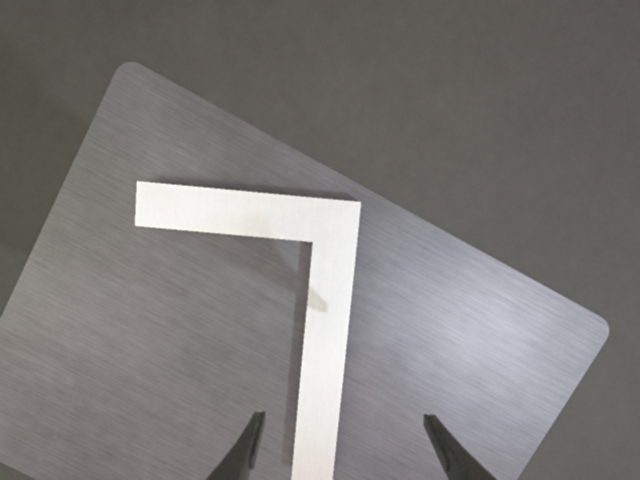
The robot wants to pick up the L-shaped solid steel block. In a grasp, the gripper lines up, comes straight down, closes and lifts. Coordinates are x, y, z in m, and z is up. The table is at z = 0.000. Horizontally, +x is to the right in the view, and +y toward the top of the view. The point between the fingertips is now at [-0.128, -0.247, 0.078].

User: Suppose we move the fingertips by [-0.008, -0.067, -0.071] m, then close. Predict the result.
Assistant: It swings in the fingers, since they grip too far from its center of mass.
